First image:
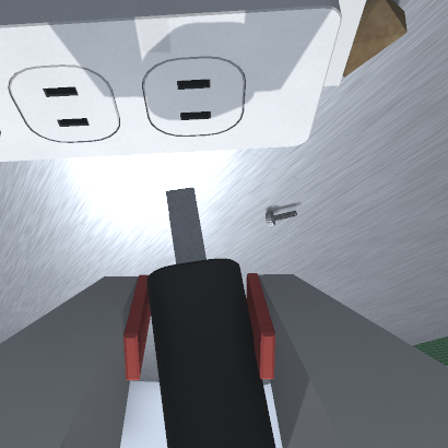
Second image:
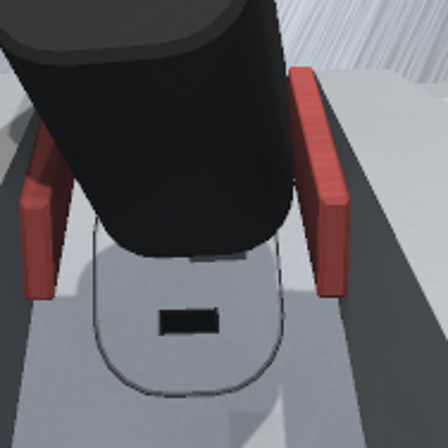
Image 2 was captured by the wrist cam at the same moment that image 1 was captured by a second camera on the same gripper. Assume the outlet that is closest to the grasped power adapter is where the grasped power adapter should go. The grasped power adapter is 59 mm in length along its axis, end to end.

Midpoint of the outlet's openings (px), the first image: [194, 100]
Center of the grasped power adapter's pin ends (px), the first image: [180, 201]
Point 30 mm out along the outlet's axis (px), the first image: [199, 205]
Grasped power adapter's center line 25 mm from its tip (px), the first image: [197, 306]
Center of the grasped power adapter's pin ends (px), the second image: [217, 201]
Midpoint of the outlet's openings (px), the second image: [186, 273]
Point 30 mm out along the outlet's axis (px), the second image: [179, 200]
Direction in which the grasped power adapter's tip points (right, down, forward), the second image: [0.17, 0.55, 0.82]
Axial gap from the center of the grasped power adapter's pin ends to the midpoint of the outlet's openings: 29 mm
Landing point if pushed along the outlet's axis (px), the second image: [218, 271]
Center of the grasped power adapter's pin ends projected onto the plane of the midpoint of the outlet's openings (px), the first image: [177, 101]
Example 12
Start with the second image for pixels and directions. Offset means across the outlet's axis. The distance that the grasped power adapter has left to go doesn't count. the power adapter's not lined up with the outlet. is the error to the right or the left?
to the right
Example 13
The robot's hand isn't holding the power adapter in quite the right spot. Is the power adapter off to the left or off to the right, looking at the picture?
It's off to the right.
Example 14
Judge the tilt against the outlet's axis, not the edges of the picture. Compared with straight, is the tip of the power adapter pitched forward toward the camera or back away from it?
The tip is pitched forward toward the camera.
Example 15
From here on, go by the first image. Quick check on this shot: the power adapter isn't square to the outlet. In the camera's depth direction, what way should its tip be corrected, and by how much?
Away from the camera, 3°
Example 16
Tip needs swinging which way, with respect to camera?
Away from the camera.
